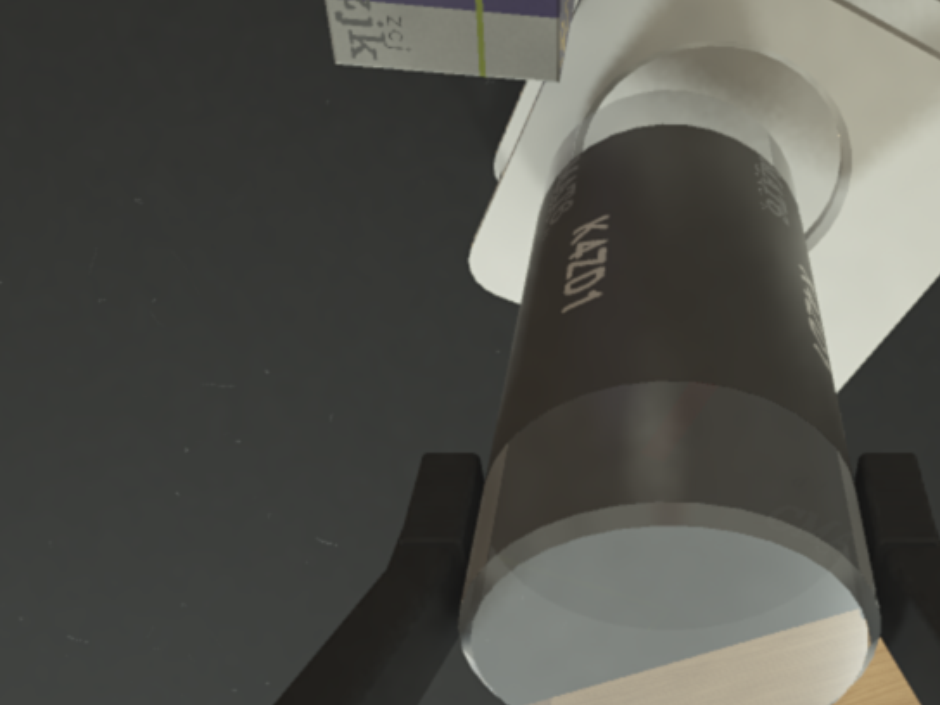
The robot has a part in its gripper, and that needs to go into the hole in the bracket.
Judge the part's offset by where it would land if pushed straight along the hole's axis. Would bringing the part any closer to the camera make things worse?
No

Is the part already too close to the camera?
No

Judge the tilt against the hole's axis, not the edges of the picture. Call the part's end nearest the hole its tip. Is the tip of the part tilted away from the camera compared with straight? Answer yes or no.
yes

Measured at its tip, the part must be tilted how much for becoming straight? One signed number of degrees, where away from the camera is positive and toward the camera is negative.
-2°

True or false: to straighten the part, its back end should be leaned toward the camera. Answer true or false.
false

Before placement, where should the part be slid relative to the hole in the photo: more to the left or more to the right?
It should be slid more to the right.

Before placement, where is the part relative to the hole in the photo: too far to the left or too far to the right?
It's too far to the left.

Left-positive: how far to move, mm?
-10.3 mm
